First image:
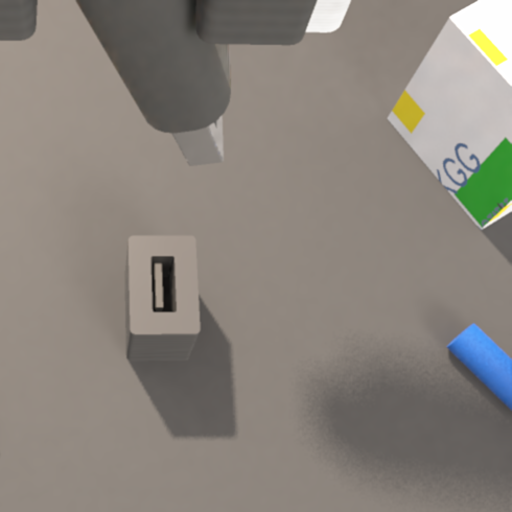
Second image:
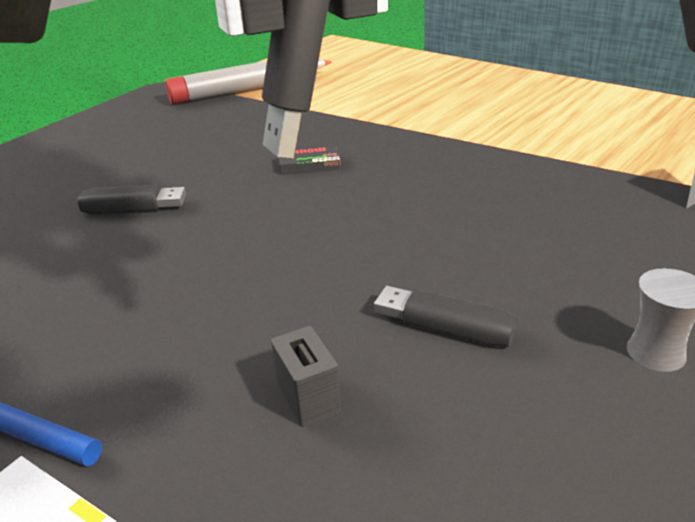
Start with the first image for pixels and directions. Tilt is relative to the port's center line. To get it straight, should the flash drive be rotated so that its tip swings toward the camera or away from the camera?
Toward the camera
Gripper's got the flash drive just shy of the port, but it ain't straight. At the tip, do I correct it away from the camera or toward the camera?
Toward
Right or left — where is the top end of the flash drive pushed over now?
It is pushed over to the left.
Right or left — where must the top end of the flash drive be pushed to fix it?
It must be pushed to the right.
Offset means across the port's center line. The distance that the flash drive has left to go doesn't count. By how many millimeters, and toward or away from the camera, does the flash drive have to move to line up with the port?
2.8 mm away from the camera.
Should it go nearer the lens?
No
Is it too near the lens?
Yes
